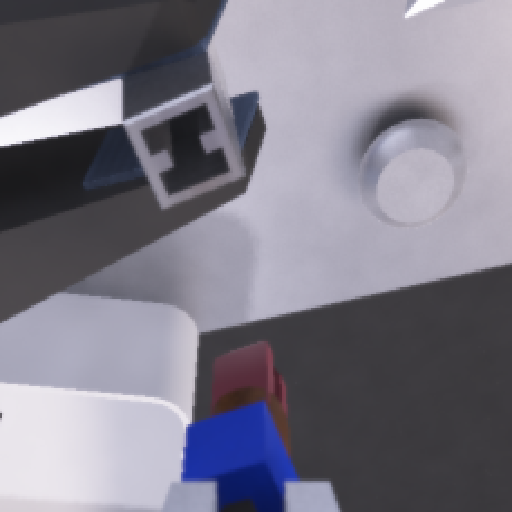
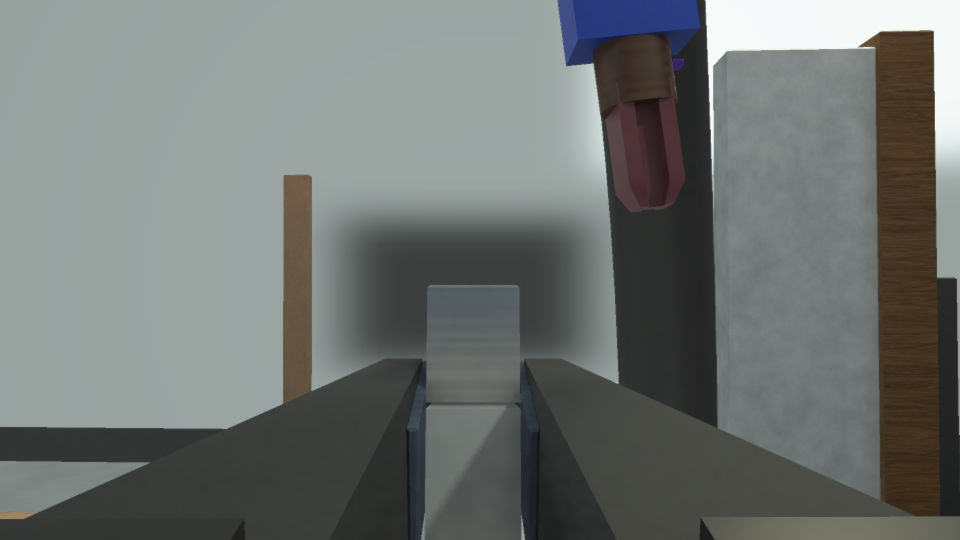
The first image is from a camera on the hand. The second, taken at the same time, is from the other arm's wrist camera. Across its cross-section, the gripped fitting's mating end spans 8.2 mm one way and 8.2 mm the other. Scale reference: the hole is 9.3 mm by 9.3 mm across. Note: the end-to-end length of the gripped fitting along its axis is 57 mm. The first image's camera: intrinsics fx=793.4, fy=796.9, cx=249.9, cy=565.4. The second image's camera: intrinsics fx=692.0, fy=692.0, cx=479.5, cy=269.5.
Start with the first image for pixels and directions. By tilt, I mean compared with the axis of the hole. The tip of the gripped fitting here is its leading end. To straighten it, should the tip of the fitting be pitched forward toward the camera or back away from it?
The tip should be pitched forward toward the camera.

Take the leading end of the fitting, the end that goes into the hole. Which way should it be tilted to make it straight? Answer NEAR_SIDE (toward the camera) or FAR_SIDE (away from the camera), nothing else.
NEAR_SIDE

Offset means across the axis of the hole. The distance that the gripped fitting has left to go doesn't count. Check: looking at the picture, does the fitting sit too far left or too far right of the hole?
Too far right

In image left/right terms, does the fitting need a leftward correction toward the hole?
Yes

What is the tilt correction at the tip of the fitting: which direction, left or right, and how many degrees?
Left, 6°

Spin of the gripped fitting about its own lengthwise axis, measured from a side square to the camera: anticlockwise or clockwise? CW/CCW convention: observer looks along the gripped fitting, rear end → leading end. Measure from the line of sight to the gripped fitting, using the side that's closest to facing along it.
anticlockwise

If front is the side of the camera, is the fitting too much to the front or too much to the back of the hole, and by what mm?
Too much to the back, 26.1 mm.

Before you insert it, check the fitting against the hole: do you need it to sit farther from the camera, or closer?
Closer
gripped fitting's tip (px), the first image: [250, 361]
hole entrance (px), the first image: [186, 151]
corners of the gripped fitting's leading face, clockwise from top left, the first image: [228, 352], [260, 341], [272, 369], [241, 379]
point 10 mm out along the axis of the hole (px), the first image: [190, 188]
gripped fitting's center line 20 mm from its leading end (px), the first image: [250, 444]
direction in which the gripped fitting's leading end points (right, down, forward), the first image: [0.00, -0.73, 0.68]
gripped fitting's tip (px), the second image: [652, 208]
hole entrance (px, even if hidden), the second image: [473, 289]
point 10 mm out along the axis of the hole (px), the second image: [473, 223]
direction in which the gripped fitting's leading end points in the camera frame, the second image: [0.12, 0.99, -0.07]
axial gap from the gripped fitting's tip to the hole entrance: 12.0 mm
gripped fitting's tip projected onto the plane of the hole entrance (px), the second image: [655, 288]
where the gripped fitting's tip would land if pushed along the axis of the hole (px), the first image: [242, 313]
